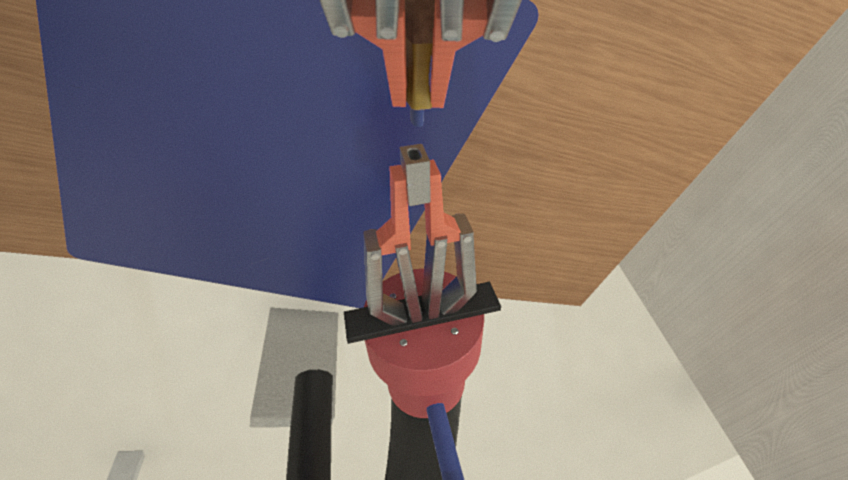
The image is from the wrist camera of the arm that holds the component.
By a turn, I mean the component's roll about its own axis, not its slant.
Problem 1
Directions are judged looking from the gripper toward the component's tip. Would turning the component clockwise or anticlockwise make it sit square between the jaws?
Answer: clockwise
